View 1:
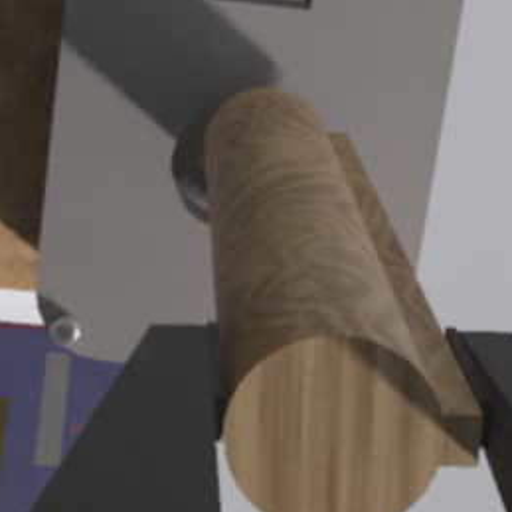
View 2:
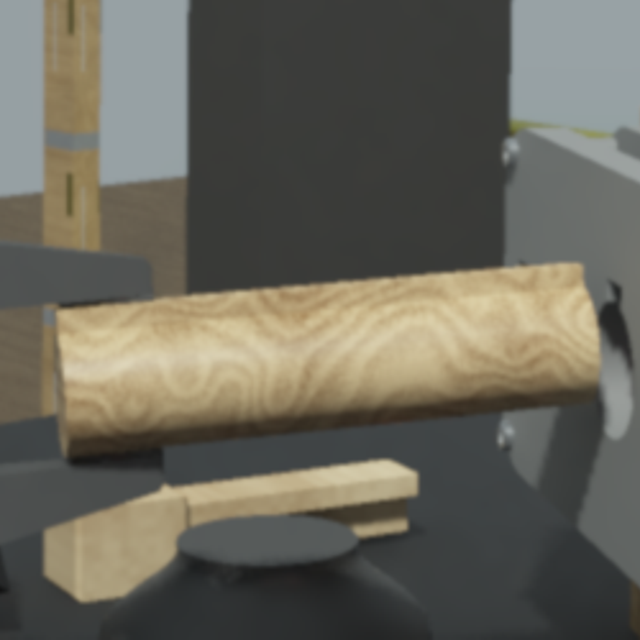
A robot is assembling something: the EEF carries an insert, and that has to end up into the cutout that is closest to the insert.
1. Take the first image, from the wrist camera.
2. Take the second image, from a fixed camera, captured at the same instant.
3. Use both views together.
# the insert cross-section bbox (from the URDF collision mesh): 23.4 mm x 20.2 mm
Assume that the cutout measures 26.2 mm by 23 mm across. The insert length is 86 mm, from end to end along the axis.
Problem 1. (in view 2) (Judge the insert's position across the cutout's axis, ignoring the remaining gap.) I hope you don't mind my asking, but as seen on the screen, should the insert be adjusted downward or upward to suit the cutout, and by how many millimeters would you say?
Downward, 4.6 mm
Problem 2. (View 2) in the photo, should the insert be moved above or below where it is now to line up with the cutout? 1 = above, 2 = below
2
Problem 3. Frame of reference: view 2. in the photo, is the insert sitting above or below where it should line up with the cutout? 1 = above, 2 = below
1
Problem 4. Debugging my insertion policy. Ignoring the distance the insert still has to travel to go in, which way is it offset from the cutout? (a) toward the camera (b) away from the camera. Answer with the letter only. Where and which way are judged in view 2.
b
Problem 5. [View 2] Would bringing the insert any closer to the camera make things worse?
No
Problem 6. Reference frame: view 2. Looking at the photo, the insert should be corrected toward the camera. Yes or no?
Yes
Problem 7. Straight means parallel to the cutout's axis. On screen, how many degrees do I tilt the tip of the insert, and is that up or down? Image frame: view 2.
3°, down
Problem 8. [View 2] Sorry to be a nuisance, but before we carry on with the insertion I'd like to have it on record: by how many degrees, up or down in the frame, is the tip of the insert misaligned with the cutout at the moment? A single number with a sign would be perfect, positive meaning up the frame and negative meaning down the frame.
+3°
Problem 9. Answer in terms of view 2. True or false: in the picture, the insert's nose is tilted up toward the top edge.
True
